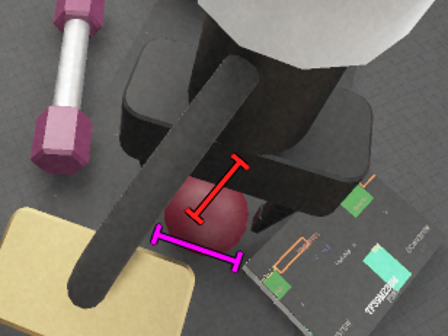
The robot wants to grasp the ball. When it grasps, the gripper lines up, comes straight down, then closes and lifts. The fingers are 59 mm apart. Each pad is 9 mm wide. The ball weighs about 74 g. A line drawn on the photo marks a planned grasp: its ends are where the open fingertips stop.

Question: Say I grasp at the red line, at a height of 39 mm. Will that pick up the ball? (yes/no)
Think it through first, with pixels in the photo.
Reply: Open fingertips: (194, 216) and (240, 161)
Way in: a finger hits the ball at (201, 208).
Answer: no
